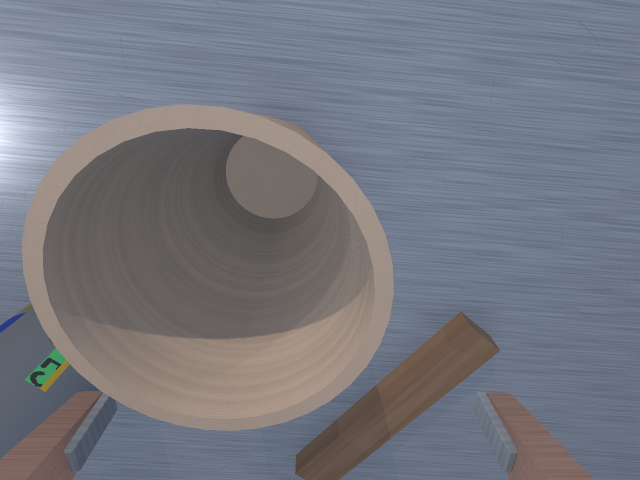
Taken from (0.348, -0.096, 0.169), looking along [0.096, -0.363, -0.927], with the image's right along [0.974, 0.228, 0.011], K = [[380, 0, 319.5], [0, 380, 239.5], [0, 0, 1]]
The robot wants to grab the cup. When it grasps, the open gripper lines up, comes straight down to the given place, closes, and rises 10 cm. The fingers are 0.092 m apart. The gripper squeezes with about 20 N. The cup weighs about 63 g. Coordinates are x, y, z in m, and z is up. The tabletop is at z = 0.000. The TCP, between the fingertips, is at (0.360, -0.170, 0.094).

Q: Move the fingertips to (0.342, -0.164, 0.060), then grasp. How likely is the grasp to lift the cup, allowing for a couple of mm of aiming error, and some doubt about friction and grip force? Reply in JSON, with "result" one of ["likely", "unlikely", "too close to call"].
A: {"result": "too close to call"}
